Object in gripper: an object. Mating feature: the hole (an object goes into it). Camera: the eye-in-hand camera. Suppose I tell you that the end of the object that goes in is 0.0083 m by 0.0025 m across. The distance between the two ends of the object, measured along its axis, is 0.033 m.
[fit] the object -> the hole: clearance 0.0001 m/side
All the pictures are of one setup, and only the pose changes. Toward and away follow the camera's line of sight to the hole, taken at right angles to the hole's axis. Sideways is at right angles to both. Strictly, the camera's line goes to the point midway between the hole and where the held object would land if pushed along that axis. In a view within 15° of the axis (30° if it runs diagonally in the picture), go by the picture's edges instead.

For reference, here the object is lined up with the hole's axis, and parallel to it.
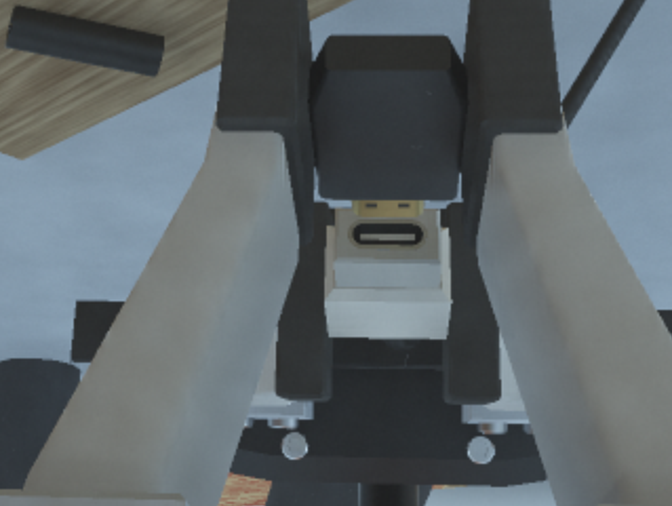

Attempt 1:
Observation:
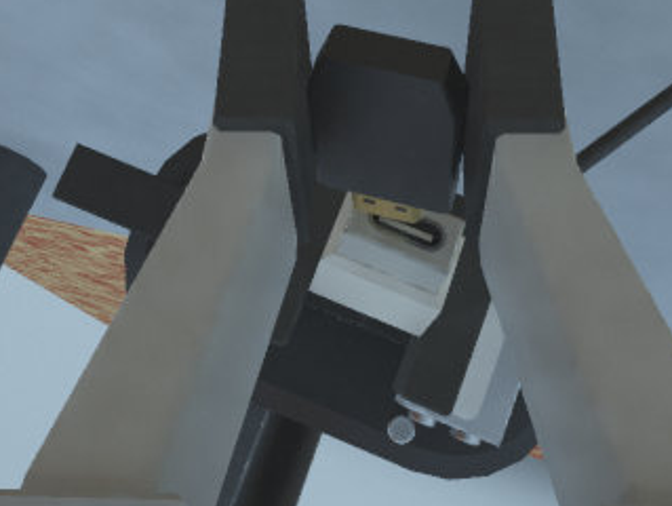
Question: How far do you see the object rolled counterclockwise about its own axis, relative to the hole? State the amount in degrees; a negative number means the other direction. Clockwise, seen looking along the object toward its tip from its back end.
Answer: +5
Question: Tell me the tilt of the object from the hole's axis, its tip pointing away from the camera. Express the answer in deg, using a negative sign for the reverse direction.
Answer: -1
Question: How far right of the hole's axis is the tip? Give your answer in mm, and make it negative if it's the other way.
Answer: -3
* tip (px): (387, 207)
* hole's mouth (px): (406, 226)
